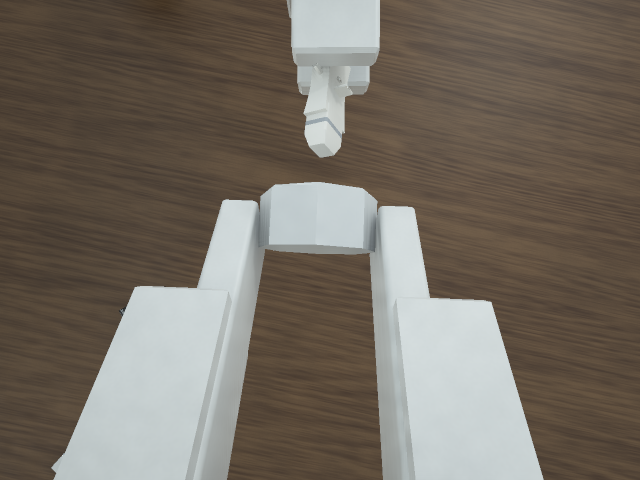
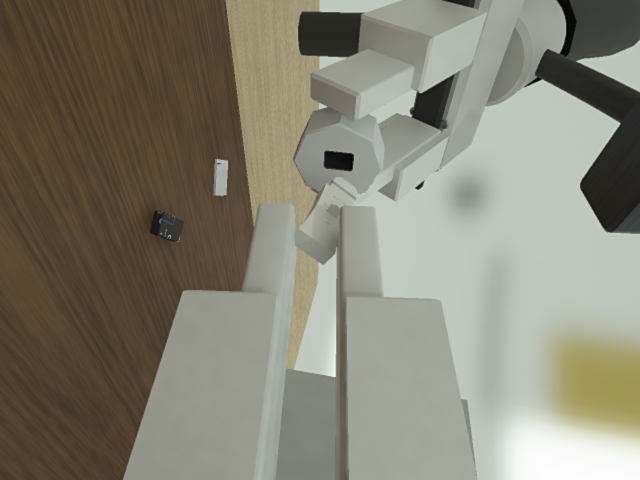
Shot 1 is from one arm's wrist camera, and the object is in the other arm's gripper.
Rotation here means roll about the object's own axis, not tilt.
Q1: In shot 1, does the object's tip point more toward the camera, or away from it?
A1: Toward
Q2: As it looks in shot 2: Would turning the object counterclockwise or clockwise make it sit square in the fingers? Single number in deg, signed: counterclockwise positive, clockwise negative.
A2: 29.5
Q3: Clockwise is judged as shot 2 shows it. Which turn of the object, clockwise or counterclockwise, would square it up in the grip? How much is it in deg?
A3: Counterclockwise, 29.5°
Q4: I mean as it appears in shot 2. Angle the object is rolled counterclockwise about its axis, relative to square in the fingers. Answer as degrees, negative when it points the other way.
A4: -29.5
